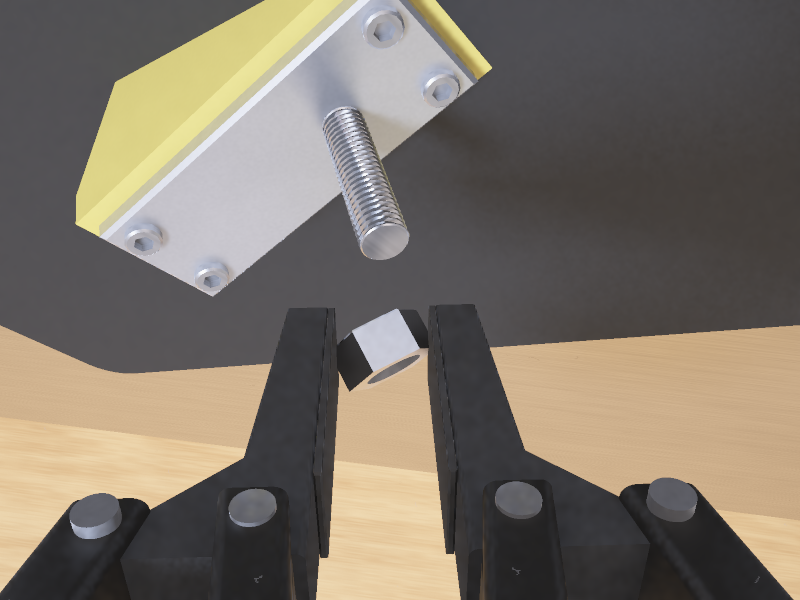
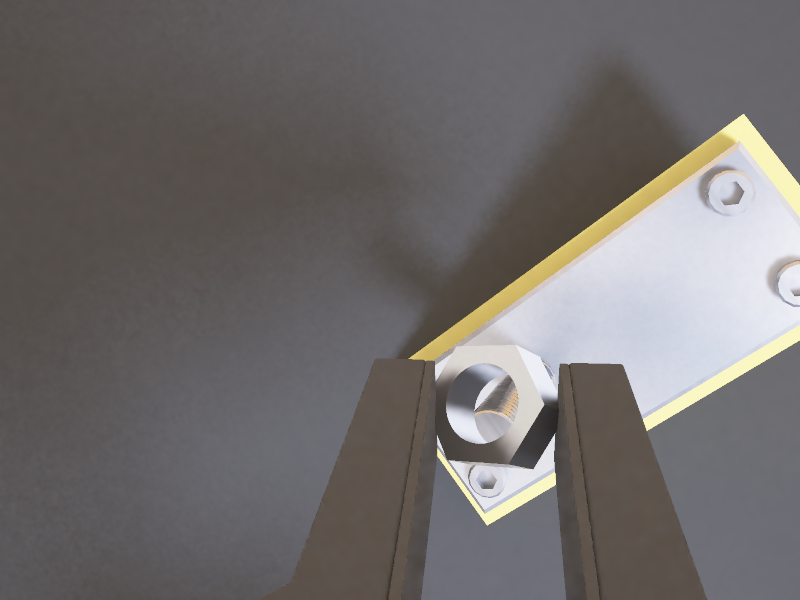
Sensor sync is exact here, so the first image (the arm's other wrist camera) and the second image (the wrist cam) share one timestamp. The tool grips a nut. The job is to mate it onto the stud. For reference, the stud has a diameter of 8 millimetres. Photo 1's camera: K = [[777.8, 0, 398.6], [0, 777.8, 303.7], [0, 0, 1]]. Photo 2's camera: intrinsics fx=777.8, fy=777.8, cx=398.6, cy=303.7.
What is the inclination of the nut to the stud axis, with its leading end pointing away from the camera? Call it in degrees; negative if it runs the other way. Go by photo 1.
-26
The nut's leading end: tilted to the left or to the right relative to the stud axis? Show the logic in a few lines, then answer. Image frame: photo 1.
Leading end at (372, 330)
10 mm back along its center line: (403, 388)
If it were straight, that would be at (389, 383)
The difference has a component of 11.9 px to the right
At about 6.88 px/mm, that's 11.9 / 6.88 = 1.7 mm
Its rear end leans asin(1.7 / 10) = 10° that way, so its leading end points to the left
=> left
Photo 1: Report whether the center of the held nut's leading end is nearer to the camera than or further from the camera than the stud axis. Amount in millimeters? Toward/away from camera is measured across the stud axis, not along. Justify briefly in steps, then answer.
Photo 1: leading end at (372, 330), stud at (385, 243)
Photo 2: leading end at (508, 411), stud at (489, 438)
Let g be the gap along the axis, d the offset away from photo 1's camera, and s the offset to the right in photo 1
s ≈ -5.9 mm
In photo 1 it looks 11.7 mm out along the axis: 0.73 g + 0.69 d + 0.02 s = 11.7
In photo 2 it looks -3.8 mm out along the axis: 0.4 g - 0.66 d + 0.64 s = -3.8
Solving: g = 10.3 mm, d = 6.3 mm
=> 6.3 mm further
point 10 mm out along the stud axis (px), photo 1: (401, 290)
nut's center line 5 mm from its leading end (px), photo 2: (488, 405)
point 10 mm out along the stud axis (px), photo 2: (470, 465)
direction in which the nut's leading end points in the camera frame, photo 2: [0.55, 0.25, 0.80]
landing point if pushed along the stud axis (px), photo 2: (525, 388)
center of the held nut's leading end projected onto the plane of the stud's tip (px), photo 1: (357, 280)
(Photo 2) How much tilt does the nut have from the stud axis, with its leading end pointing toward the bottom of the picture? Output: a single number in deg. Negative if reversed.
+23
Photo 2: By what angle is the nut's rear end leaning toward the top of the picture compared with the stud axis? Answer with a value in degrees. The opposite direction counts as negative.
+23
